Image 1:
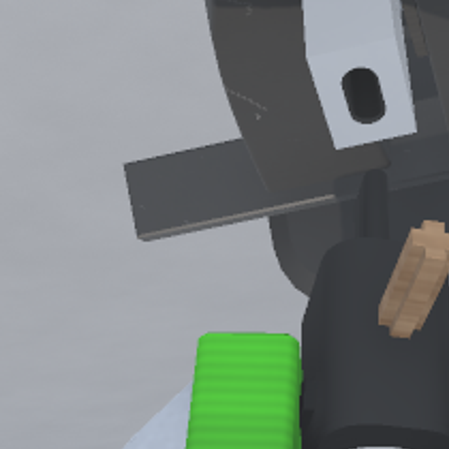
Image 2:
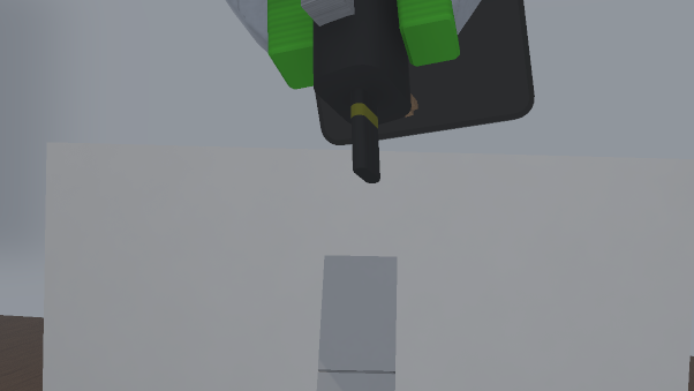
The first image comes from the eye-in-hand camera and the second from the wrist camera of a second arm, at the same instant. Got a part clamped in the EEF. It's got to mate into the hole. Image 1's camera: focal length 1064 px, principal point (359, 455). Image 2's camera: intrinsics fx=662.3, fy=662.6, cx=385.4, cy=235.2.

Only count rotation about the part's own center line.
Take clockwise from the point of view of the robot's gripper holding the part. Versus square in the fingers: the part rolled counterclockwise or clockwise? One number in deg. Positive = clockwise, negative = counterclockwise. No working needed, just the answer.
14
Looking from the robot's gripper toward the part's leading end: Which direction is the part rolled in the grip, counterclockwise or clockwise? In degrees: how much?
Clockwise, 14 deg
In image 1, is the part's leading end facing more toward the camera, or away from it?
Away
